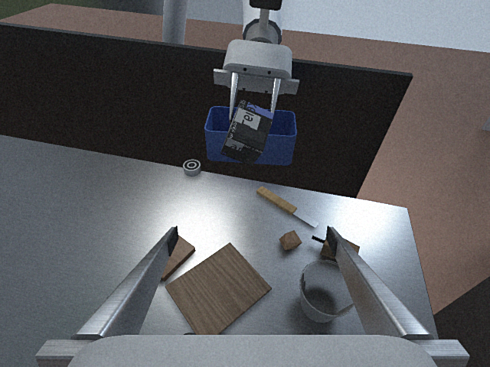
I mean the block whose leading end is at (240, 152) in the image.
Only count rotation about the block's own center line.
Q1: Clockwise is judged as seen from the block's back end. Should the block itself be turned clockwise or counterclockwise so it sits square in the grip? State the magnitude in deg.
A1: 15° clockwise
